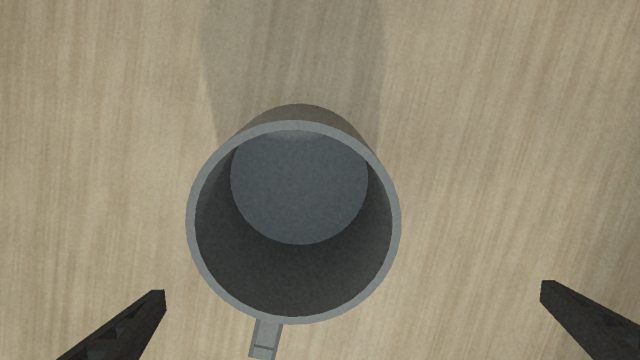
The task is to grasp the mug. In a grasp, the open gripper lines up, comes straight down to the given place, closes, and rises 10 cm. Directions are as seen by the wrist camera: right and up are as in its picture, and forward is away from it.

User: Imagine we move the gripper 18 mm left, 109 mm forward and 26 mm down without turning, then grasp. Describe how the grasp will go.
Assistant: It's held firmly, and lifts cleanly.

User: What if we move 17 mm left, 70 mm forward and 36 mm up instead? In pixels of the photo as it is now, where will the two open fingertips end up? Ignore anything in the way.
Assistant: [181, 168] and [417, 163]

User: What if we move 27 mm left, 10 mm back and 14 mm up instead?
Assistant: [35, 251] and [448, 241]
